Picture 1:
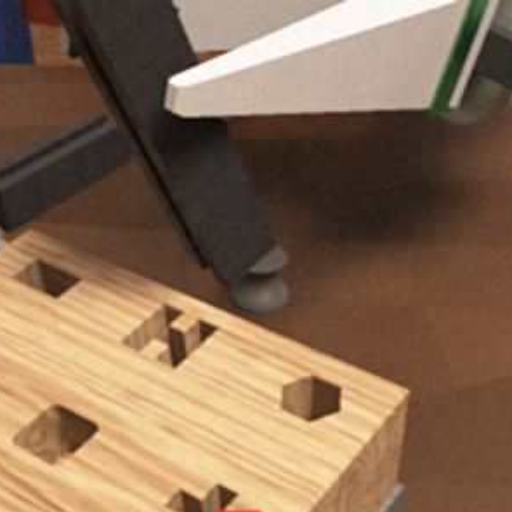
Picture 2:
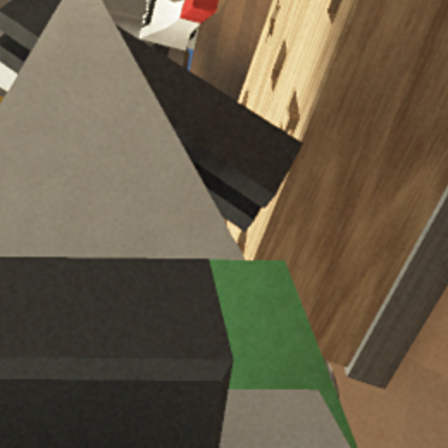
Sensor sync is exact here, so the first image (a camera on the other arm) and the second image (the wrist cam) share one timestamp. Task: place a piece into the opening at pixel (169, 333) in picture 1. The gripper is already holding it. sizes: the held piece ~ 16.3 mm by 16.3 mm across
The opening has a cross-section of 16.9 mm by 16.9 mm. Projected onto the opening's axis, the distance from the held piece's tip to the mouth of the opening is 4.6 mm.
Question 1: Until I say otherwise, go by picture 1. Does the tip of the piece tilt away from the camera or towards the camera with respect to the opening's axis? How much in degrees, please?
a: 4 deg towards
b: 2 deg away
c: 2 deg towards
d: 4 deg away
d
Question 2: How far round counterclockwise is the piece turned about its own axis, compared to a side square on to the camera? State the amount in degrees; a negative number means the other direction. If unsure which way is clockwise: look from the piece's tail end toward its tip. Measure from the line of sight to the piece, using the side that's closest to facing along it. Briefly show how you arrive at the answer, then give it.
Across its tip, its midline runs from [209, 274] to [258, 233]
Square to the camera, that would run from [205, 269] to [263, 238]
So it's rolled about 19° counterclockwise
Answer: +19
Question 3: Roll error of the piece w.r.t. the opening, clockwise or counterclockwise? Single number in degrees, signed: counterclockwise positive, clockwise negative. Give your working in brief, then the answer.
Across its tip, its midline runs from [209, 274] to [258, 233]
Matched to the opening, that would run from [217, 277] to [251, 230]
So it's rolled about 19° clockwise
Answer: -19
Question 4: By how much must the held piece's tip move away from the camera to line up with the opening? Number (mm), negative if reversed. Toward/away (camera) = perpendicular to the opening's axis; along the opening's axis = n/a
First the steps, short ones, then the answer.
Picture 1: tip at [234, 253], opening at [169, 333]
Picture 2: tip at [274, 188], opening at [285, 129]
Let g be the gap along the axis, d the offset away from picture 1's camera, and s the offset to the right in picture 1
s ≈ 17.8 mm
In picture 1 it looks 17.2 mm out along the axis: 0.78 g + 0.63 d - 0.04 s = 17.2
In picture 2 it looks -0.7 mm out along the axis: 0.98 g - 0.2 d - 0.04 s = -0.7
Solving: g = 4.6 mm, d = 22.7 mm
Answer: -22.7
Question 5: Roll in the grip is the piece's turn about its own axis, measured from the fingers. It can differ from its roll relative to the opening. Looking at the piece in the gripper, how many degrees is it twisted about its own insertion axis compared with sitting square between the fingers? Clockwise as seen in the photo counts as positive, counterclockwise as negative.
13°
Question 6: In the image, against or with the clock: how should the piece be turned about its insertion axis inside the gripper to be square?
against the clock
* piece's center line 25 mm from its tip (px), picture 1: [193, 170]
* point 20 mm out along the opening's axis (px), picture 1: [158, 261]
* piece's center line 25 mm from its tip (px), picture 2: [175, 122]
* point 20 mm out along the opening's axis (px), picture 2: [208, 107]
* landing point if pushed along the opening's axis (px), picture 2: [295, 194]
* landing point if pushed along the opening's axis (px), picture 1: [235, 269]
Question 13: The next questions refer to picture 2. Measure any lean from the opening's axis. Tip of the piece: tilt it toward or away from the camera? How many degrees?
Away, 8°
